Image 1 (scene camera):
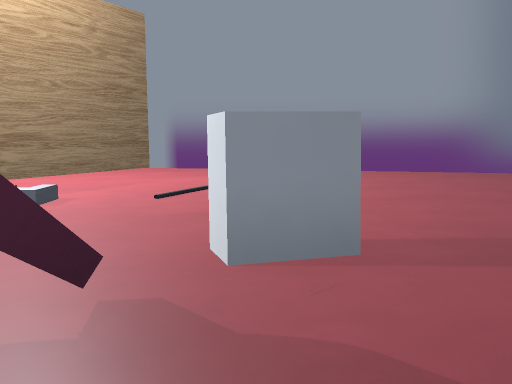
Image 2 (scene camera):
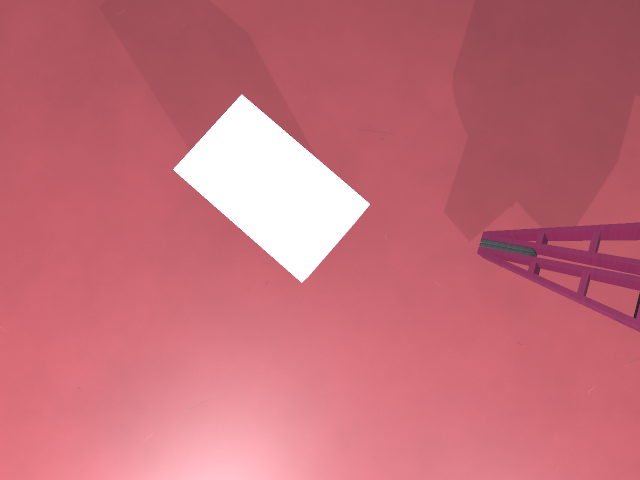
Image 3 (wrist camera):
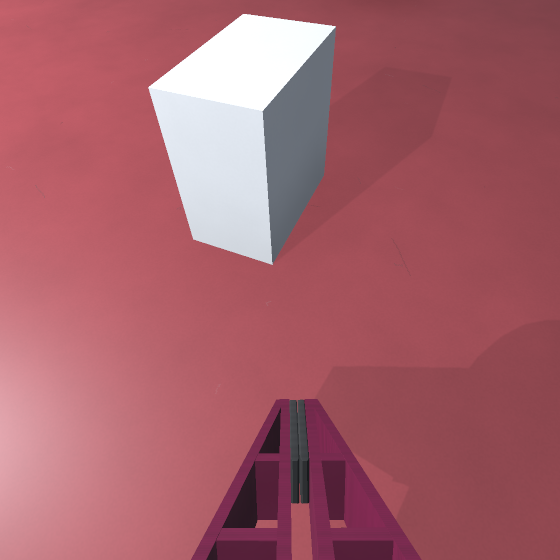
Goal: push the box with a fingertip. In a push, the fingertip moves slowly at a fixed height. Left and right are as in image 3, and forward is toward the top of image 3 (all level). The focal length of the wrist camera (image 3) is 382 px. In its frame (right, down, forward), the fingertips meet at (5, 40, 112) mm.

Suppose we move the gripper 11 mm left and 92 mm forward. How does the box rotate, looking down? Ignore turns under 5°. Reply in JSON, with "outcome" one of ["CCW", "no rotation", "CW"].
{"outcome": "no rotation"}

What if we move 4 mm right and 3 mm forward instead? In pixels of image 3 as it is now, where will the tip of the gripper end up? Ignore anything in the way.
(310, 408)

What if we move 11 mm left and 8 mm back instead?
(259, 447)

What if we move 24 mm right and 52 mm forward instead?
(357, 277)

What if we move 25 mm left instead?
(211, 419)

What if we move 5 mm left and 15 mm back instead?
(281, 473)
